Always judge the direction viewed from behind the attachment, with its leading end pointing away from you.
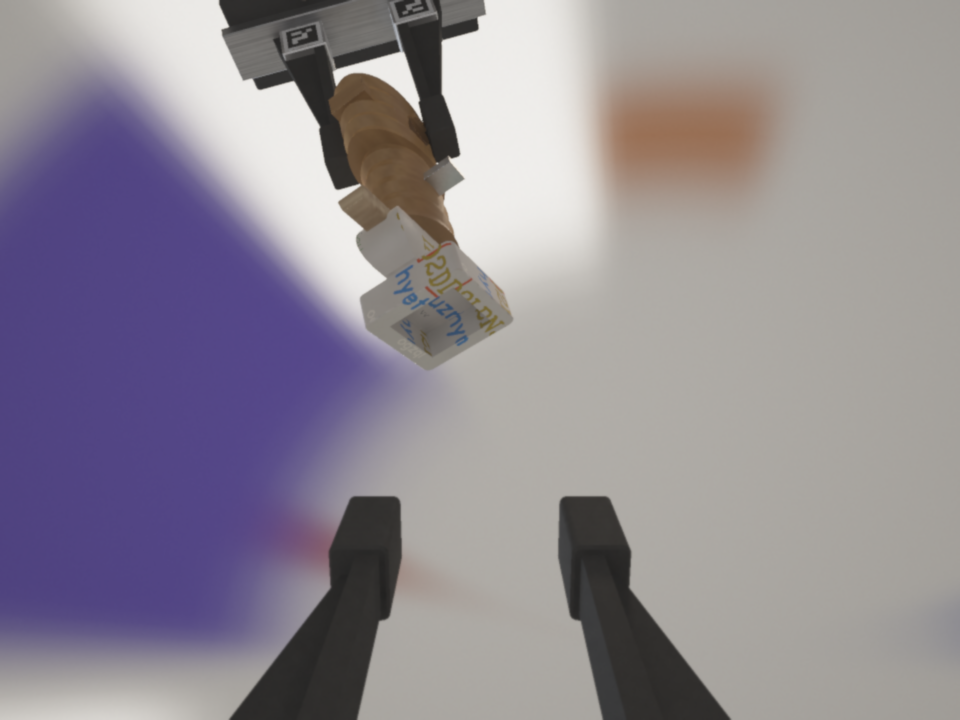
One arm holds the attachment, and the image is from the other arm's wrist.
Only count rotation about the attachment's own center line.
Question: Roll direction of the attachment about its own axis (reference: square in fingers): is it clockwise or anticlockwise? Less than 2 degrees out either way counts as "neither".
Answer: clockwise
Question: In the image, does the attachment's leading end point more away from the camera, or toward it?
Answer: toward
